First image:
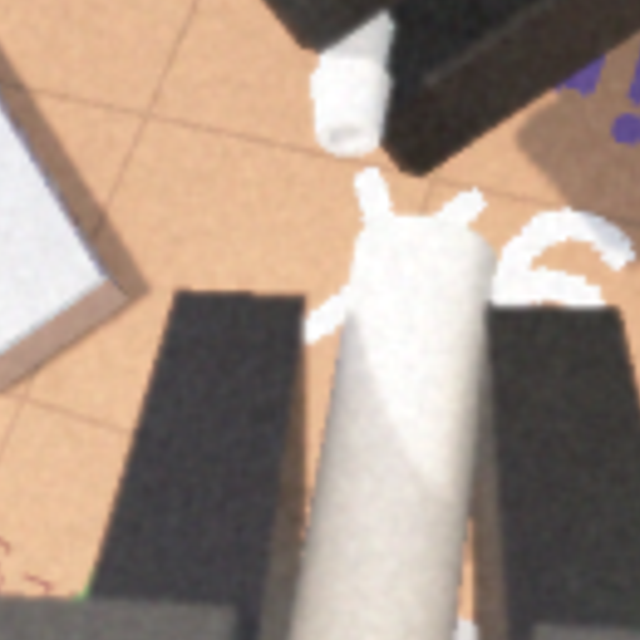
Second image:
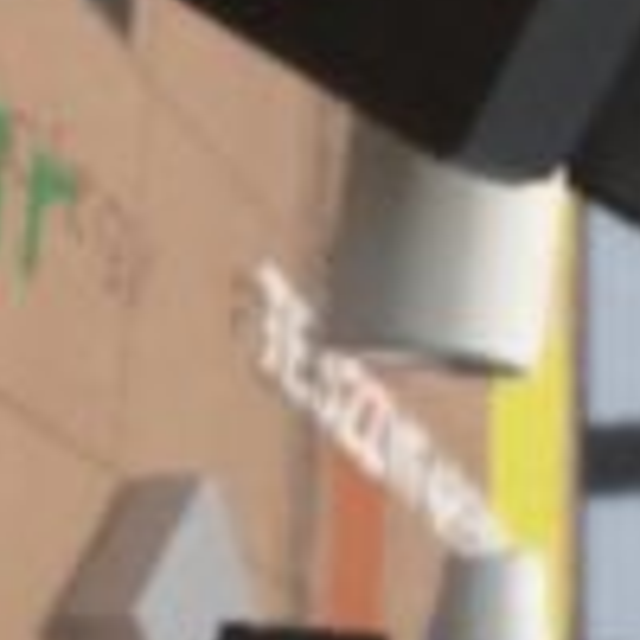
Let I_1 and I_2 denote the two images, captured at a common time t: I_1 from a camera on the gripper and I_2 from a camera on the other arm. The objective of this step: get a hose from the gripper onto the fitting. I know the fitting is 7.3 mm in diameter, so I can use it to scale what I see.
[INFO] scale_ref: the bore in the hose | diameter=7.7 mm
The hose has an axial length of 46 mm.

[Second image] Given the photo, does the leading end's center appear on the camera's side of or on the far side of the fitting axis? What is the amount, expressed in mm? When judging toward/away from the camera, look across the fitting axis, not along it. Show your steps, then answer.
The second image: leading end at (426, 362), fitting at (493, 551)
The first image: leading end at (426, 252), fitting at (347, 138)
Let g be the gap along the axis, d the offset away from the second image's camera, and s the offset to the right in the second image
s ≈ -4.6 mm
In the second image it looks 10.3 mm out along the axis: 1.0 g + 0.08 d = 10.3
In the first image it looks 7.4 mm across the axis (right is positive): -0.87 d - 0.49 s = 7.4
Solving: g = 10.8 mm, d = -5.9 mm
So: camera's side, 5.9 mm

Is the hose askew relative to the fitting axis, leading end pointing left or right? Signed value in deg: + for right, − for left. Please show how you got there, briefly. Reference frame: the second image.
Leading end at (426, 362)
10 mm back along its center line: (450, 185)
If it were straight, that would be at (438, 181)
The difference has a component of 11.3 px right
At about 17.97 px/mm, that's 11.3 / 17.97 = 0.6 mm
Its tail end leans asin(0.6 / 10) = 3° that way, so its leading end points left
So: -3

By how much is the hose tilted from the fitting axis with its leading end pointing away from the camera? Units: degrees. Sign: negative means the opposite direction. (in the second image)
-5

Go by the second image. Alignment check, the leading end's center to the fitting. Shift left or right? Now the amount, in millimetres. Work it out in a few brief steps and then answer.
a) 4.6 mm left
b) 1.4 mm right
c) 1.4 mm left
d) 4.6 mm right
Leading end at (426, 362), fitting at (493, 551)
Gap along the axis ≈ 10.8 mm
Pushed straight on, it lands at (413, 554)
Its miss has a component of 80.2 px left
Scale that way ≈ 17.32 px/mm
Offset = 80.2 / 17.32 = 4.6 mm
So: d

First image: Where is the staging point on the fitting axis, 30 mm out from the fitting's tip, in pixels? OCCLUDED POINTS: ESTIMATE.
(329, 451)

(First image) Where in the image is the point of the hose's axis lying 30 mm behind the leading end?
(377, 593)

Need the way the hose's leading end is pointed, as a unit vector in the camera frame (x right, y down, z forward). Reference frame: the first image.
[0.18, -0.83, 0.54]

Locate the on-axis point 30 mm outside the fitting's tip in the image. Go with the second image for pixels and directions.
(530, 41)

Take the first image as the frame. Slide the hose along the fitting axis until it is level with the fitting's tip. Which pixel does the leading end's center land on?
(429, 149)

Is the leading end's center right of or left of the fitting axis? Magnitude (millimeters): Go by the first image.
right, 7.4 mm

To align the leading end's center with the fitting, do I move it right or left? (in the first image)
left
